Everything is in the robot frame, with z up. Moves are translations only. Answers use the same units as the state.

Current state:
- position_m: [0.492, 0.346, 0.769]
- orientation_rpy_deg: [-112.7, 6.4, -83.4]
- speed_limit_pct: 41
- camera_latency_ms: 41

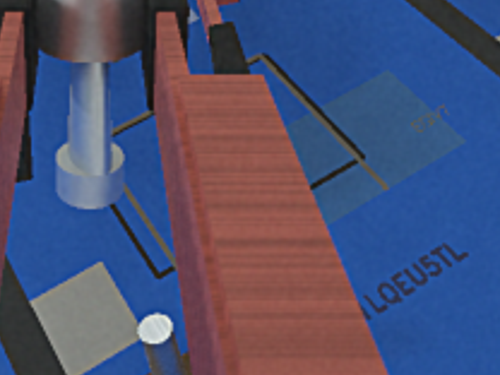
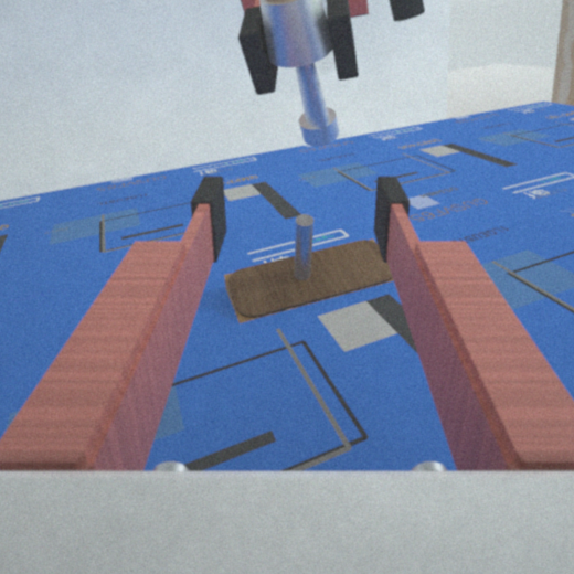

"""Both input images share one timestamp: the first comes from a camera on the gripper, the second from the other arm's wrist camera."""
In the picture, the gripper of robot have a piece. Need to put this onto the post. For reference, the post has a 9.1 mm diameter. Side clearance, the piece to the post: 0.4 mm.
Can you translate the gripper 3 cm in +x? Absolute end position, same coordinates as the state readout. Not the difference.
[0.522, 0.346, 0.769]
